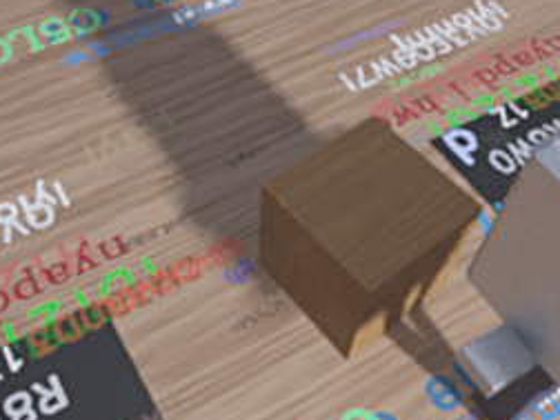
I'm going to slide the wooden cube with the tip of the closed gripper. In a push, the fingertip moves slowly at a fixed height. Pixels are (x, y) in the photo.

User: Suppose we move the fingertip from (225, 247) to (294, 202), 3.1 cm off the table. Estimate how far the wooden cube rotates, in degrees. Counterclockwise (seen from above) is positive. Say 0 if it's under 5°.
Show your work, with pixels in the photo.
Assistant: In the photo, it goes mostly right.
The center of mass is at (360, 237).
The push's line passes above the center of mass.
Pushing right, above the center of mass, turns it clockwise.
Answer: -26
